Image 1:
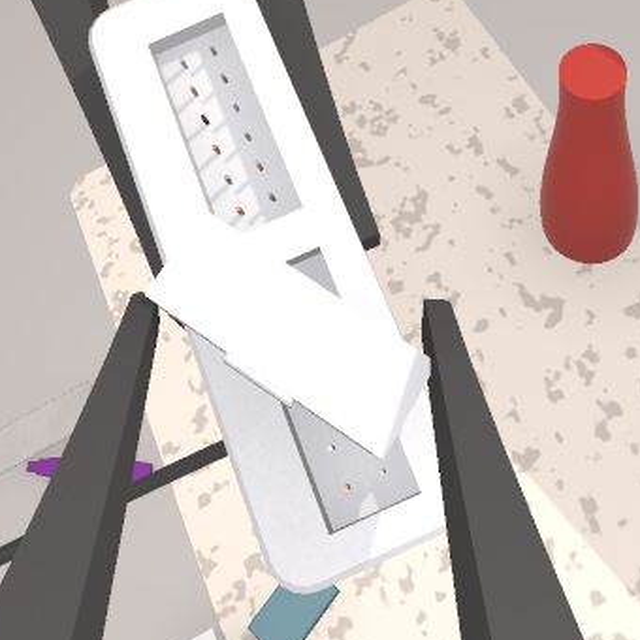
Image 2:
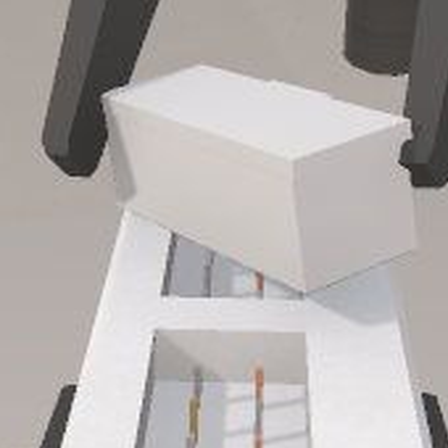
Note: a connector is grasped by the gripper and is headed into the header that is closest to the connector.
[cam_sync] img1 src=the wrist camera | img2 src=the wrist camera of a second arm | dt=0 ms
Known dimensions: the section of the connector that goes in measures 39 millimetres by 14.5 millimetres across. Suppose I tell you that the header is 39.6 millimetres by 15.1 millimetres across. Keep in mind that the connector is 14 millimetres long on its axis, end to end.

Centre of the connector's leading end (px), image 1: x=288, y=338
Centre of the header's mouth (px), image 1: x=324, y=383
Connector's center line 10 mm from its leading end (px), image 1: x=289, y=331
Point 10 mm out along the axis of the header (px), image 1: x=316, y=380
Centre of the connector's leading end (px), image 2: x=255, y=227
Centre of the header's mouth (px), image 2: x=236, y=223
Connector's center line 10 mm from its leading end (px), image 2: x=244, y=142
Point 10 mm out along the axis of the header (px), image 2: x=238, y=143
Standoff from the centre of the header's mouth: 3.0 mm
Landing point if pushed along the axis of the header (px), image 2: x=255, y=251
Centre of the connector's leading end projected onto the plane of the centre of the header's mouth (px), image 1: x=291, y=339
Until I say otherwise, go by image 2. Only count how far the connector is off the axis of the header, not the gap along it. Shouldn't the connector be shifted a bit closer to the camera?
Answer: No
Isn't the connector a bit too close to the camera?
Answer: Yes
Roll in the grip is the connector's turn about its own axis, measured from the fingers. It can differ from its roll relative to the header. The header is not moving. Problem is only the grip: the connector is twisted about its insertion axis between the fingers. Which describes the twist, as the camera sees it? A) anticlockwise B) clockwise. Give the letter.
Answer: B
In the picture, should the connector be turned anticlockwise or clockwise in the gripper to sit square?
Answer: anticlockwise
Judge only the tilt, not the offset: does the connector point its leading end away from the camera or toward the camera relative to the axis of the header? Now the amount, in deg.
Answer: Toward, 2.0 degrees
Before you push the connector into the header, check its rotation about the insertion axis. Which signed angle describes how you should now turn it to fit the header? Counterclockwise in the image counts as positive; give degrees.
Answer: -34.9°
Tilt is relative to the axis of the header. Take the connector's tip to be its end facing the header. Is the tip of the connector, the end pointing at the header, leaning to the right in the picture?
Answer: Yes
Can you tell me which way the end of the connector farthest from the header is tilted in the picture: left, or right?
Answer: Left
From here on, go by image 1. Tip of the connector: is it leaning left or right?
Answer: Left.
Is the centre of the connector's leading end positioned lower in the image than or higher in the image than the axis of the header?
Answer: Higher
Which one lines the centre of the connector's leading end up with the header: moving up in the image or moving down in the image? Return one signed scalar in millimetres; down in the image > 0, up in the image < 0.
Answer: 6.5
